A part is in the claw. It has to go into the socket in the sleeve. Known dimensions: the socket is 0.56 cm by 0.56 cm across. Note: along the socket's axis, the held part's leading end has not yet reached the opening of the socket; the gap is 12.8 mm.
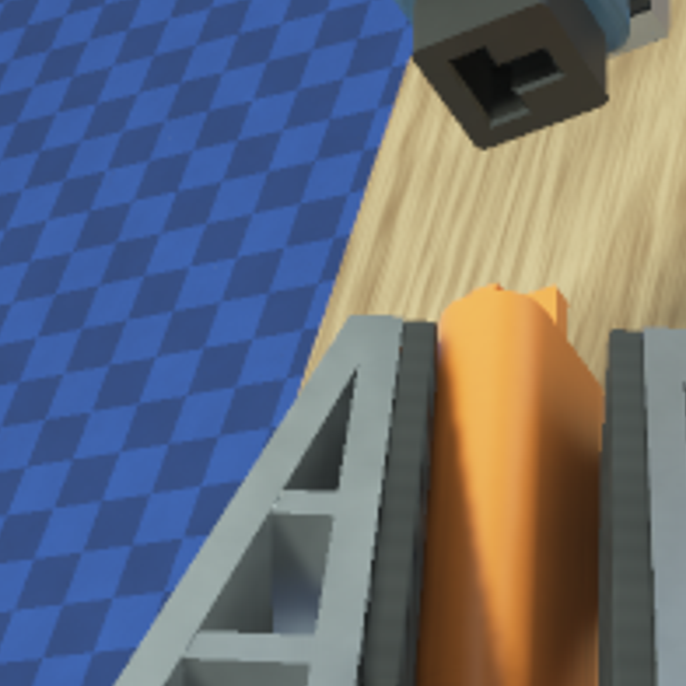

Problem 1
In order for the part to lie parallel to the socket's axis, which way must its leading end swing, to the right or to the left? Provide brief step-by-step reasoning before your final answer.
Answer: Leading end at (525, 302)
20 mm back along its center line: (514, 576)
If it were straight, that would be at (526, 572)
The difference has a component of 12.6 px to the left
At about 18.25 px/mm, that's 12.6 / 18.25 = 0.7 mm
Its tail end leans asin(0.7 / 20) = 2° that way, so its leading end points to the right
=> Left
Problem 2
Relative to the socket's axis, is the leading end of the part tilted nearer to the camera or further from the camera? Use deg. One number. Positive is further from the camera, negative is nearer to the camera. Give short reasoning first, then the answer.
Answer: If it were straight, the part would be seen about 47° from end-on
It's seen about 49° from end-on
Its tail end leans 49 - 47 = 2° further from the camera, so its leading end points nearer to the camera
=> -2
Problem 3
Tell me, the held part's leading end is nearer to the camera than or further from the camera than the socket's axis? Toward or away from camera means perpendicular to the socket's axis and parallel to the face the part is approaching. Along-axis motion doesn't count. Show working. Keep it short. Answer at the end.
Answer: Leading end at (525, 302), socket at (510, 78)
Gap along the axis ≈ 12.8 mm
Pushed straight in, it lands at (525, 152)
Its miss has a component of 73.5 px further from the camera
Scale that way ≈ 11.85 px/mm
Offset = 73.5 / 11.85 = 6.2 mm
=> Further
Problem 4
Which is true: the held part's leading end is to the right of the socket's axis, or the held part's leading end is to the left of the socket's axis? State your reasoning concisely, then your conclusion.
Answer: Leading end at (525, 302), socket at (510, 78)
Gap along the axis ≈ 12.8 mm
Pushed straight in, it lands at (525, 152)
Its miss has a component of 14.4 px to the right
Scale that way ≈ 16.15 px/mm
Offset = 14.4 / 16.15 = 0.9 mm
=> Right
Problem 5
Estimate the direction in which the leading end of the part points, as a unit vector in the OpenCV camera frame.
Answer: [0.02, -0.79, 0.62]
